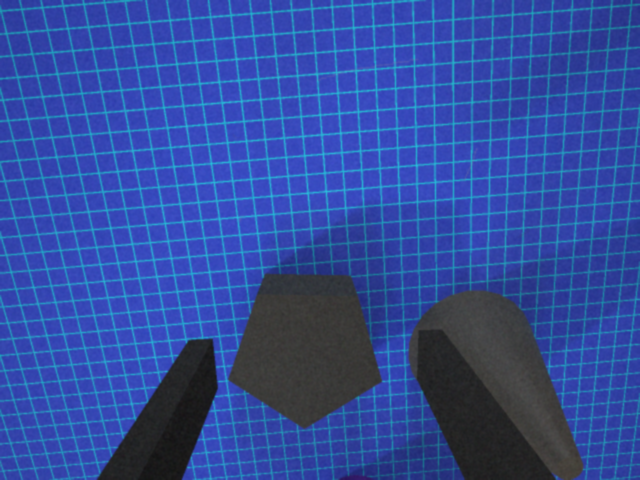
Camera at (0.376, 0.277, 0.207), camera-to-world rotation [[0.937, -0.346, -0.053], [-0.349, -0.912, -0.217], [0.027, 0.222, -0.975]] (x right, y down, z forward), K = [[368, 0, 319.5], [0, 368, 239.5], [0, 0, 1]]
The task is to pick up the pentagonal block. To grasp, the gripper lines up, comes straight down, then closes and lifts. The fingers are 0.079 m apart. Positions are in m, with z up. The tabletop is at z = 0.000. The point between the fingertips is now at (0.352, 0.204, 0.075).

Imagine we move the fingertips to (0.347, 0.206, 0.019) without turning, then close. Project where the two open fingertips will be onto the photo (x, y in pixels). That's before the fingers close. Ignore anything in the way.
(233, 304) and (378, 298)

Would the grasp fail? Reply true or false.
false
